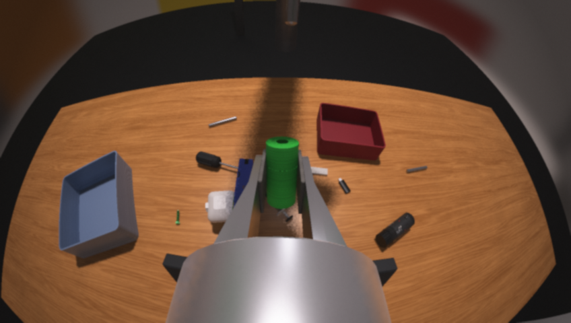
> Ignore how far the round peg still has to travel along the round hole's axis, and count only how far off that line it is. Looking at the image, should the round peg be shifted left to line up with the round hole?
Yes

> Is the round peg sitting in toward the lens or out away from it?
out

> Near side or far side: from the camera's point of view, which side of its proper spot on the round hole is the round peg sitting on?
Far side

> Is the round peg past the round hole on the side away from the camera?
Yes
